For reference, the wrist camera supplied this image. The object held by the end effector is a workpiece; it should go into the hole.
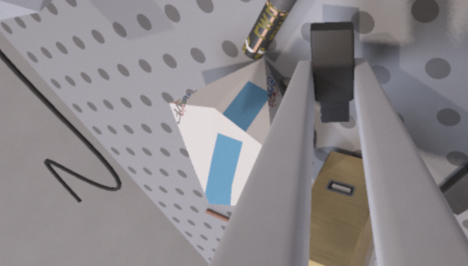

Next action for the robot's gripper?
Turn the workpiece 23° clockwise, as seen from its tail end. Move the workpiece 1 mm to the right and 3 mm nearer to the camera. Then guide it straight in.

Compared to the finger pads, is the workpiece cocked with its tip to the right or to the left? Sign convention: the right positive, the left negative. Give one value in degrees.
-1
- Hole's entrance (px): [340, 187]
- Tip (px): [334, 119]
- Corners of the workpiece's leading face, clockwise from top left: [320, 116], [348, 115], [349, 122], [320, 123]
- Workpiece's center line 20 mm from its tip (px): [333, 80]
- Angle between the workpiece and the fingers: 91°
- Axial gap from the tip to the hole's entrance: 43 mm
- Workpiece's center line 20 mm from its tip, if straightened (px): [333, 80]
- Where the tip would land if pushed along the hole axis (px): [338, 183]
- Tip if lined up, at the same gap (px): [337, 123]
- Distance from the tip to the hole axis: 3 mm
